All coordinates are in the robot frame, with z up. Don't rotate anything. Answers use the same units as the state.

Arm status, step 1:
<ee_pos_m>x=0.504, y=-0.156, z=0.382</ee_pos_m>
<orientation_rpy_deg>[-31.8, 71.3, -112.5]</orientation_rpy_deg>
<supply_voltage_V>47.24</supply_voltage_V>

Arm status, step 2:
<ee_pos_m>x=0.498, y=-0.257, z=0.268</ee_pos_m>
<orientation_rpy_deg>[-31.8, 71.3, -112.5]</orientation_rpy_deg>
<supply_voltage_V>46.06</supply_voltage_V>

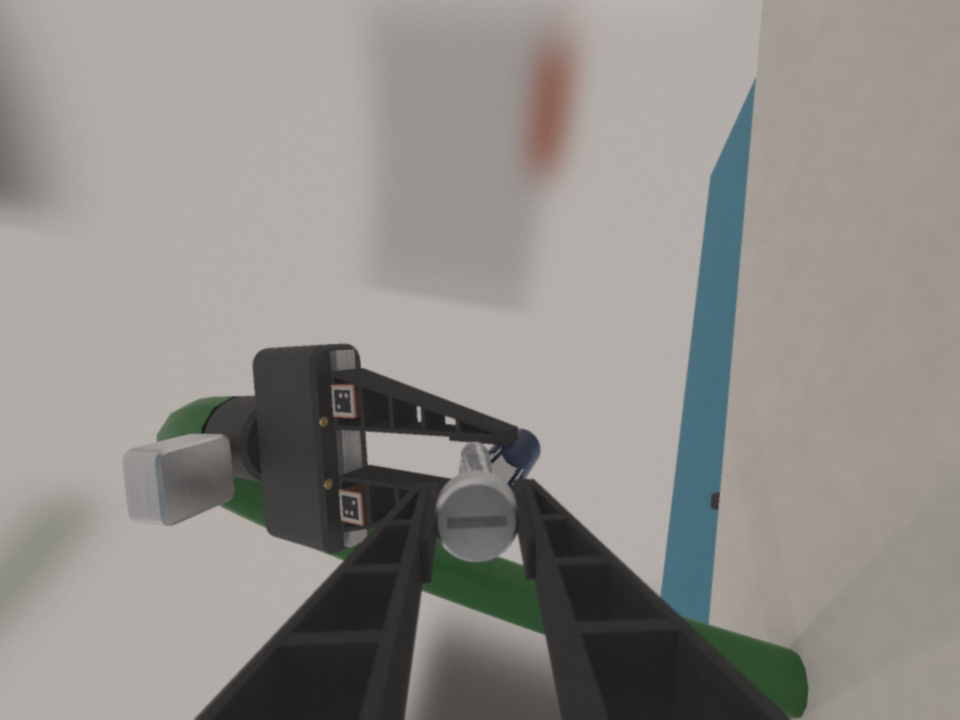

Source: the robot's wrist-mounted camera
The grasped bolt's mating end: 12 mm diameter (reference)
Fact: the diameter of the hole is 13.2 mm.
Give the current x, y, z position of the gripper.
x=0.498, y=-0.257, z=0.268
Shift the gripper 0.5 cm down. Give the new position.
x=0.498, y=-0.257, z=0.263
